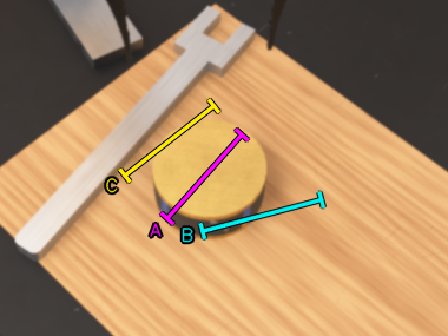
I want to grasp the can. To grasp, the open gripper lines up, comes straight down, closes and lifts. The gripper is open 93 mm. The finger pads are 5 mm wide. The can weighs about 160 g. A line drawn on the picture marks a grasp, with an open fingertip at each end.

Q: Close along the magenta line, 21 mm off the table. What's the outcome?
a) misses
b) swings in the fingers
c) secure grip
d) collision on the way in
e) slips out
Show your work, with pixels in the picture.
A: Open fingertips: [167, 218] and [241, 134]
Way in: clear.
The fingers overlap it by 14 mm from their tips.
Width at the pads: 84 mm
Once gripped, the pads press on it head-on.
Weight: about 160 g
Center of mass: [209, 178], 3 mm horizontally from the middle of where it's gripped
The pads can hold that.
Answer: c
